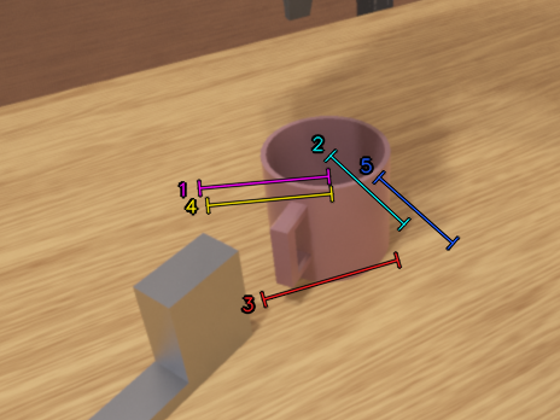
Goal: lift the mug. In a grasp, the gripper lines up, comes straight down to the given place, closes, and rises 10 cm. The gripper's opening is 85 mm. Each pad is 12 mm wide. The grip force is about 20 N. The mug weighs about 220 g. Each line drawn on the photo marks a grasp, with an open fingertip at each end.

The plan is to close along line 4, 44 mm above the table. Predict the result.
It's held firmly, and lifts cleanly.
